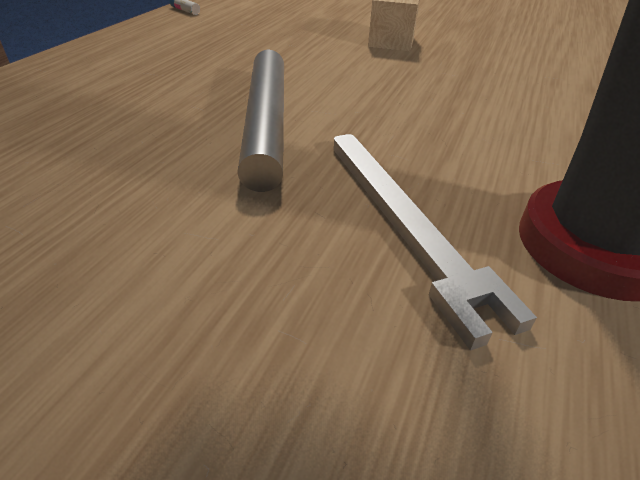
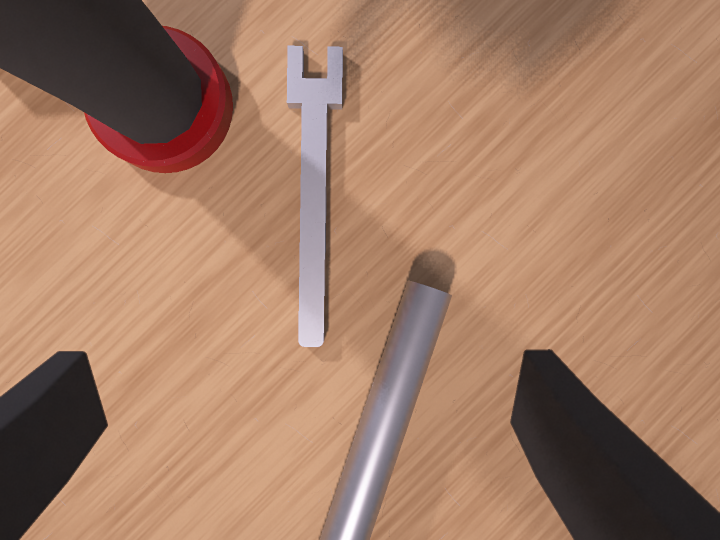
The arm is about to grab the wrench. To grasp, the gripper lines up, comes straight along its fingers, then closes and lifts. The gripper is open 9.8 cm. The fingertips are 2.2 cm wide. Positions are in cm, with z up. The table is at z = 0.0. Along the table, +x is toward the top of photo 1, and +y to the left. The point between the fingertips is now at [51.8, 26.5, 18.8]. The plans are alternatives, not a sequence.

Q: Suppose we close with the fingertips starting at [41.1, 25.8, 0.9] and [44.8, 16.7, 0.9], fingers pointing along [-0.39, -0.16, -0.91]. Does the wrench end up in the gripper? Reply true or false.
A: true

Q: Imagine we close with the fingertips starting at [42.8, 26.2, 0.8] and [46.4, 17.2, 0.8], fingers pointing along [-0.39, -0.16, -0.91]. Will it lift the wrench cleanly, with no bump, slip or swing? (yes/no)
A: yes

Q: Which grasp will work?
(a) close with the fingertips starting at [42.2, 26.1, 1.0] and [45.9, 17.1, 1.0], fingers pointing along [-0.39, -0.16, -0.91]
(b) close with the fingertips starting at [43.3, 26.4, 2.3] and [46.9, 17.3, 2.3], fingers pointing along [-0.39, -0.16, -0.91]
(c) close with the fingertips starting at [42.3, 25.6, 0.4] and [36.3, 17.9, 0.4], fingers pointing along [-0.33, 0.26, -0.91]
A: (a)

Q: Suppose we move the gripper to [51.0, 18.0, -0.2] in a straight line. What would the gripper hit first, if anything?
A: The wrench

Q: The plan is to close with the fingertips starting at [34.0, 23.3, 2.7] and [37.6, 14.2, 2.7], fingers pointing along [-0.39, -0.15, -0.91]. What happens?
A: The fingers miss it, and close on air.

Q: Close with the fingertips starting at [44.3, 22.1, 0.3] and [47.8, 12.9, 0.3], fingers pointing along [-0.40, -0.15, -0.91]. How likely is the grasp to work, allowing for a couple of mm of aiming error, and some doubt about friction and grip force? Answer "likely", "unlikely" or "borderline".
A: unlikely

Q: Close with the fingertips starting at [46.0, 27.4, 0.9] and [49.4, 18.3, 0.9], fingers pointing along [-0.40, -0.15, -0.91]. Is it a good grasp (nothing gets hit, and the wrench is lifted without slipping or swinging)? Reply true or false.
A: true

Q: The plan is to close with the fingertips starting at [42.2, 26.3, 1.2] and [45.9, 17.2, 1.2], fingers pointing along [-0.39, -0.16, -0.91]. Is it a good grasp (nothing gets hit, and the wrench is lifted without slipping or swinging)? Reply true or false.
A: true

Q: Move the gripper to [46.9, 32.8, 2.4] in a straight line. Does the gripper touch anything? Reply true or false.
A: false

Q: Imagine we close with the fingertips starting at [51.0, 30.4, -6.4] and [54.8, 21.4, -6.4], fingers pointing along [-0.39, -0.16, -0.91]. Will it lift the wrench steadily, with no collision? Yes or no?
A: No

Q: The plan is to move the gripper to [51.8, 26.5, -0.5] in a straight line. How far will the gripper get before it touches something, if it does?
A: About 15.5 cm
